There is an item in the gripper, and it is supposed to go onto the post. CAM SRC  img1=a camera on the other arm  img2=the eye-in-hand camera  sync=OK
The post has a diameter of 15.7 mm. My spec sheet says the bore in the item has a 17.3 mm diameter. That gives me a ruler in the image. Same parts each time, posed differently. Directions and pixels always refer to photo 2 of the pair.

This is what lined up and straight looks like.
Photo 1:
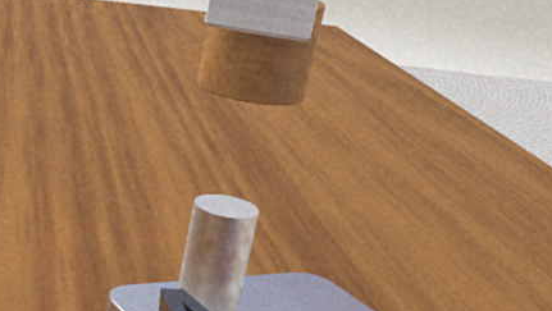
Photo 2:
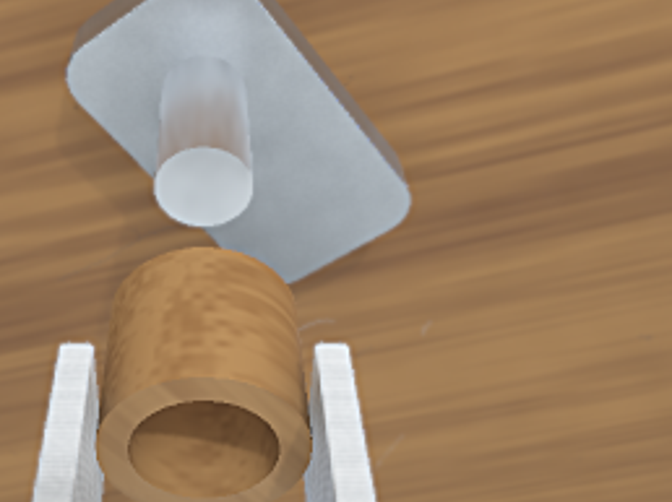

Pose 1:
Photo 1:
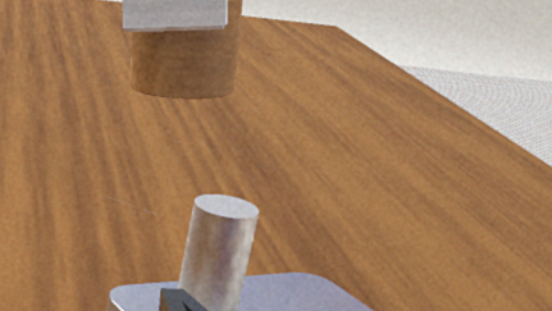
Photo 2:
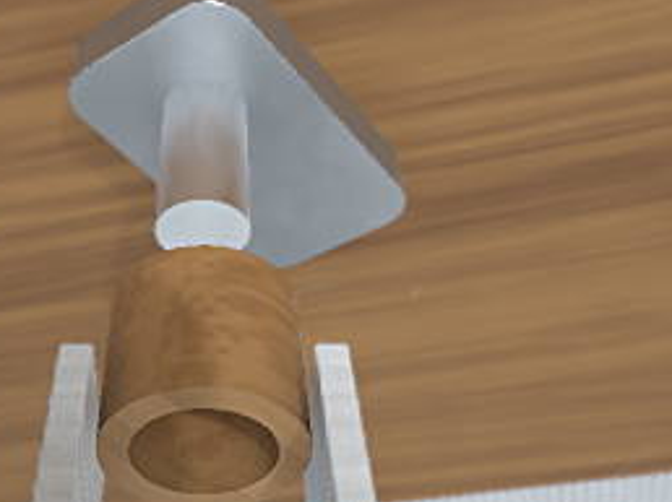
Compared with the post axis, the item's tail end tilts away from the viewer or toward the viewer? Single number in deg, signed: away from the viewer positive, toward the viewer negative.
-6

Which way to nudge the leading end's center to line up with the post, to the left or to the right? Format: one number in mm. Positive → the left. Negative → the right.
0.3

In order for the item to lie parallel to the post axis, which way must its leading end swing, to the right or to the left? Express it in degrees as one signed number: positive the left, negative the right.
0
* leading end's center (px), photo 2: (204, 309)
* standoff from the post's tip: 26.7 mm

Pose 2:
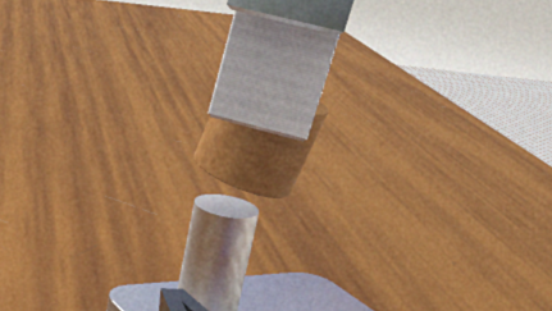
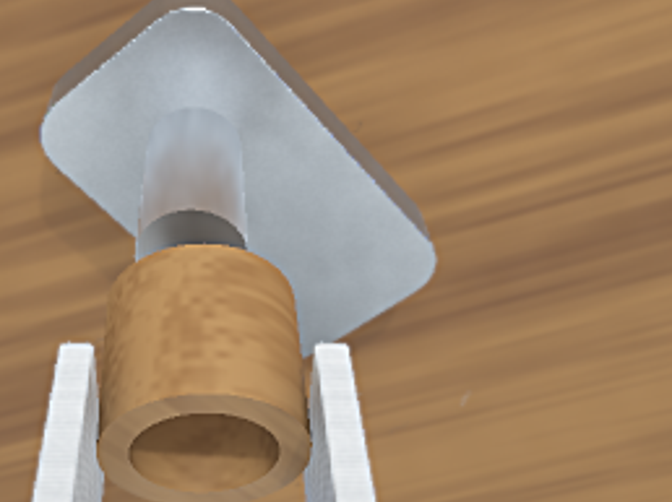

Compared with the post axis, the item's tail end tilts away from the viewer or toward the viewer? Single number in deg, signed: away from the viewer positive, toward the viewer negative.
11

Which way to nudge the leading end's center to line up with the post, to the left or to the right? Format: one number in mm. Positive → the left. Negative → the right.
1.4

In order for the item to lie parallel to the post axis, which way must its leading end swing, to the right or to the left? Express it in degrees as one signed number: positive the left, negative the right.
-2
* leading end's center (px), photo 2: (201, 305)
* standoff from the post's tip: 8.2 mm

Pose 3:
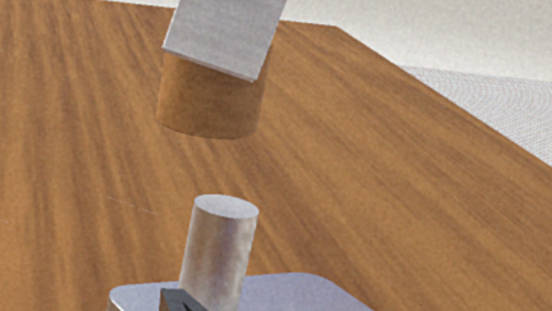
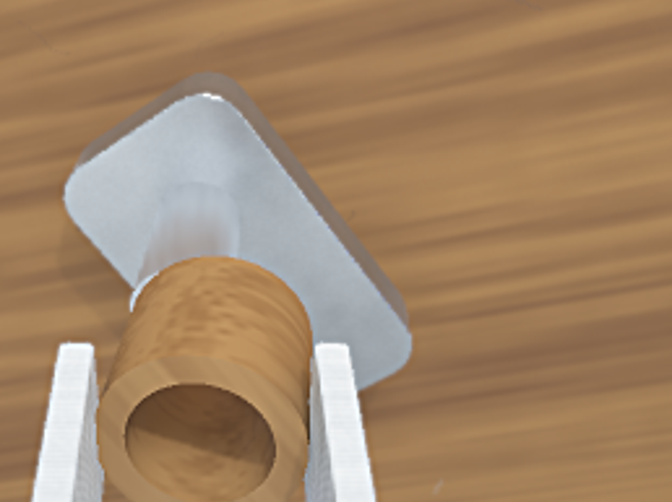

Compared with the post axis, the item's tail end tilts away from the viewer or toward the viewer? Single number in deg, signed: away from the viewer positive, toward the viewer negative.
-1

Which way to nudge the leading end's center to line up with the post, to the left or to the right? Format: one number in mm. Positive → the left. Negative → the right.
6.3

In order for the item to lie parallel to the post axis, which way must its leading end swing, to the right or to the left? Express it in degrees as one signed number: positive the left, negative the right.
2
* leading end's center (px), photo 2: (220, 334)
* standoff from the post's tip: 17.4 mm

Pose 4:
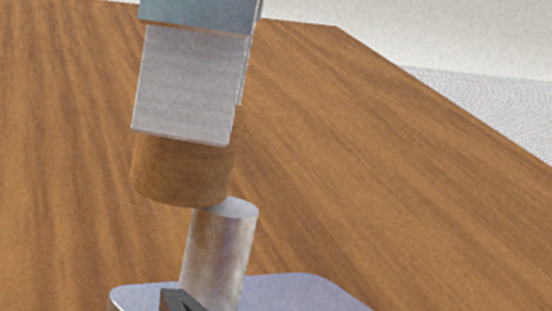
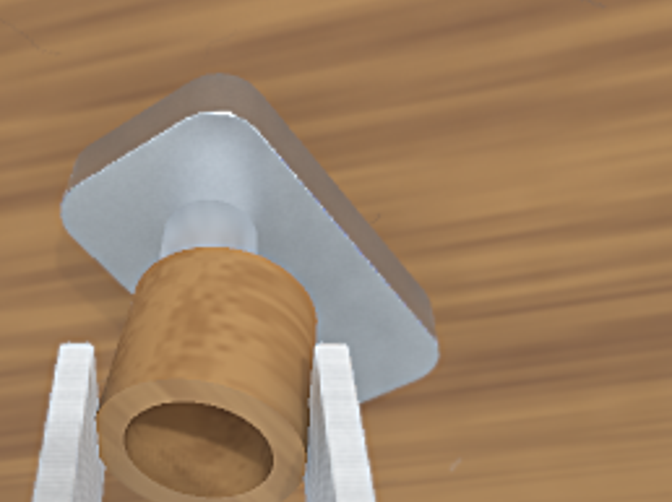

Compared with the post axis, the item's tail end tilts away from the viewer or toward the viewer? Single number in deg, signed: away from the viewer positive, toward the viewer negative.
1

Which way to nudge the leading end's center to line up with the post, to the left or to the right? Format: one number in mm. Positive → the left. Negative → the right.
3.1

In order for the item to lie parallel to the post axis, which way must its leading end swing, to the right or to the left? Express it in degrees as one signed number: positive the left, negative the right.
5
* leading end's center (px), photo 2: (223, 315)
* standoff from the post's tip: 1.1 mm

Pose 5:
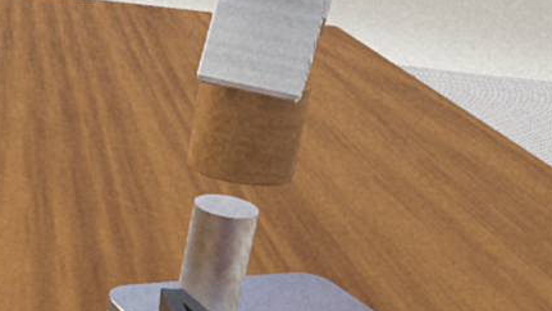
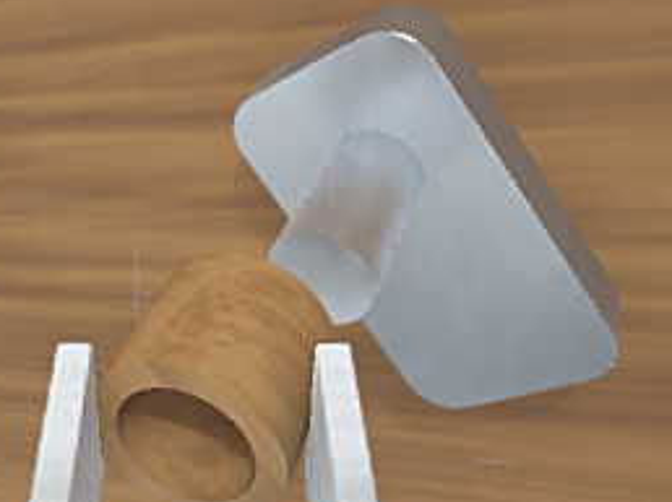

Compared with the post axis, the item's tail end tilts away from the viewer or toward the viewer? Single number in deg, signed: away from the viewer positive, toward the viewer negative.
-2

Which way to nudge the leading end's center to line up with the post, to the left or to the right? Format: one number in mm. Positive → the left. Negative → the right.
-5.3

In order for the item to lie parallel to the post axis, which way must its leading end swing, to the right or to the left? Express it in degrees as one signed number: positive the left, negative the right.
-2
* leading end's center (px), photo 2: (247, 328)
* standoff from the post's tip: 11.4 mm
